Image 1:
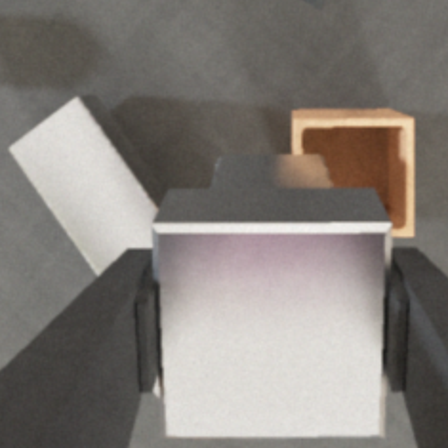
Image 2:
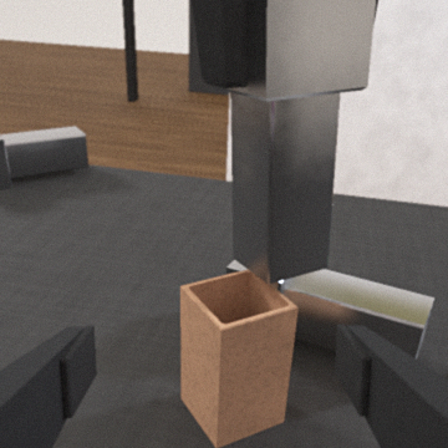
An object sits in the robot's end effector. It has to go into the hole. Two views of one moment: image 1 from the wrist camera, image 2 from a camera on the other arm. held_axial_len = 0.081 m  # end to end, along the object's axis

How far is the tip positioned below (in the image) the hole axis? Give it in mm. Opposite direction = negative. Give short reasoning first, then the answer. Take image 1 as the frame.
Tip at x=271, y=206, hole at x=354, y=178
Gap along the axis ≈ 5.0 mm
Pushed straight in, it lands at x=271, y=203
Its miss has a component of 24.8 px down in the image
Scale that way ≈ 4.22 px/mm
Offset = 24.8 / 4.22 = 5.9 mm
So: 5.9
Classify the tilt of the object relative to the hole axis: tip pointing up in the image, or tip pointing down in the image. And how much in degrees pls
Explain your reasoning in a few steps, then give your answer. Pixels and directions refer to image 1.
Tip at x=271, y=206
50 mm back along its center line: x=271, y=272
If it were straight, that would be at x=267, y=248
The difference has a component of 24.8 px down in the image
At about 5.54 px/mm, that's 24.8 / 5.54 = 4.5 mm
Its rear end leans asin(4.5 / 50) = 5° that way, so its tip points up in the image
So: Up, 5°
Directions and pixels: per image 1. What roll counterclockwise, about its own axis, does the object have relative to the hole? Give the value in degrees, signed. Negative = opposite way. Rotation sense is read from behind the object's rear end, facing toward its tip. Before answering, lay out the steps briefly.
Across its tip, its midline runs from x=218, y=206 to x=324, y=206
Matched to the hole, that would run from x=218, y=207 to x=324, y=205
So it's rolled about 1° clockwise
So: -1
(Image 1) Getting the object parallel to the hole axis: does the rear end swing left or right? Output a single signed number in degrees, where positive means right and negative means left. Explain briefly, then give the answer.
Tip at x=271, y=206
50 mm back along its center line: x=271, y=272
If it were straight, that would be at x=267, y=248
The difference has a component of 4.7 px right
At about 5.66 px/mm, that's 4.7 / 5.66 = 0.8 mm
Its rear end leans asin(0.8 / 50) = 1° that way, so its tip points left
So: -1
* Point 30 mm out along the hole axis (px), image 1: x=365, y=195
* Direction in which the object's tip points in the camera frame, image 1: [-0.01, -0.23, 0.97]
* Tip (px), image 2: x=279, y=262
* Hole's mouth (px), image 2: x=238, y=295
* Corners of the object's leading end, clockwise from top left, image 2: x=231, y=257, x=289, y=243, x=329, y=267, x=268, y=284
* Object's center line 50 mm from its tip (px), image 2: x=283, y=111
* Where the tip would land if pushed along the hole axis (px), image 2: x=278, y=275
